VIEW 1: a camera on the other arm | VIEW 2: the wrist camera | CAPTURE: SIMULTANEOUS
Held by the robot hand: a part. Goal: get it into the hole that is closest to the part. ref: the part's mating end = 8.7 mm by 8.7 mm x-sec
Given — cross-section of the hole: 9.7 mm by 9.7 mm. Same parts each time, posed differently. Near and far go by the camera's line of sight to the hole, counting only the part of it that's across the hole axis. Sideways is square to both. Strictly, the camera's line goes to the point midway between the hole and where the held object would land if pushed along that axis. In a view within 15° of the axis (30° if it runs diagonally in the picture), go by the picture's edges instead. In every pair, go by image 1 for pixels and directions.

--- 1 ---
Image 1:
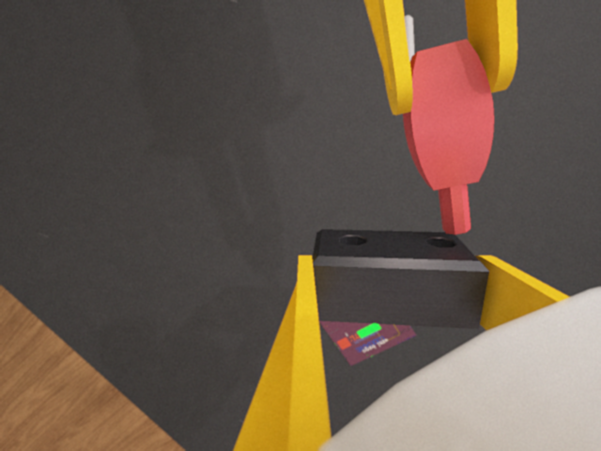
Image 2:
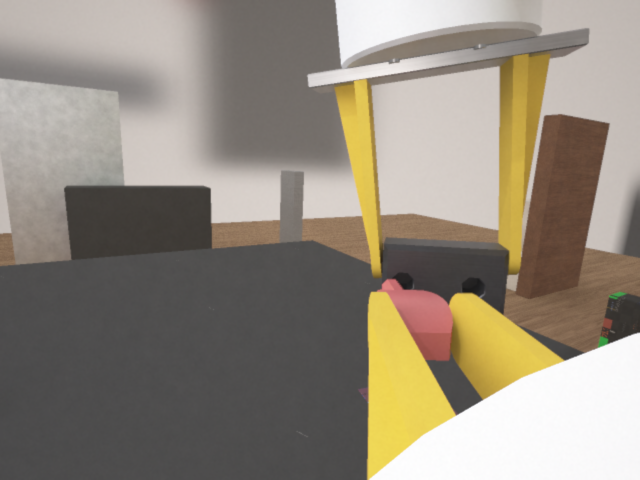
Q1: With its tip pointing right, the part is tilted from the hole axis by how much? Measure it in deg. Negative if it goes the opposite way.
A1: +11.9
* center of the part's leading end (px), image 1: [456, 229]
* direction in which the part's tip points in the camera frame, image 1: [0.23, 0.93, 0.29]

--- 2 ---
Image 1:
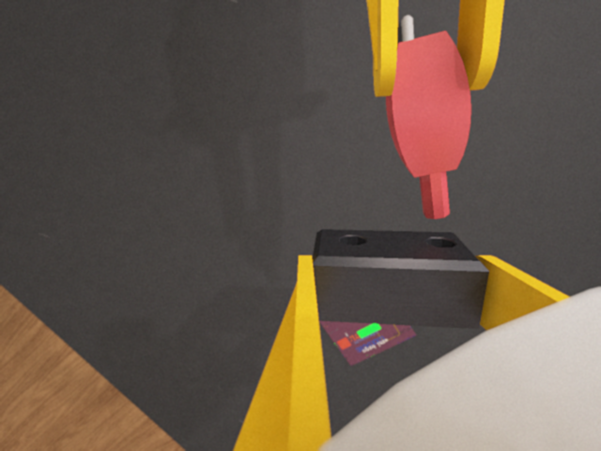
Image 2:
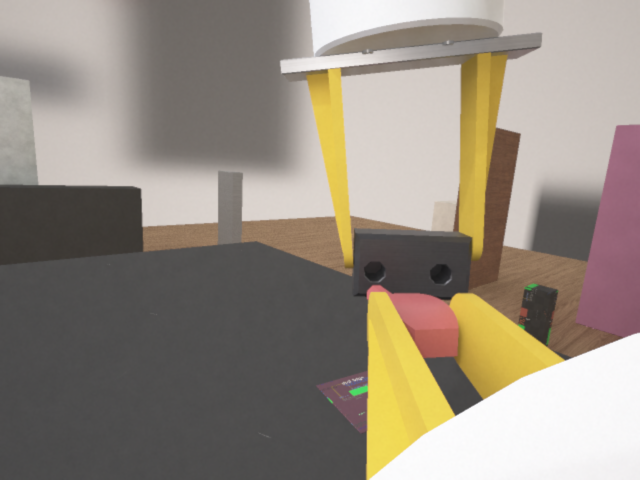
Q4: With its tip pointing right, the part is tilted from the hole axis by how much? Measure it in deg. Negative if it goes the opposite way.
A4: +10.8
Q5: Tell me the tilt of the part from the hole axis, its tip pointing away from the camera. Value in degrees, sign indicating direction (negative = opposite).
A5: +6.5
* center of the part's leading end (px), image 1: [436, 214]
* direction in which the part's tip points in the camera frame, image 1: [0.23, 0.91, 0.34]
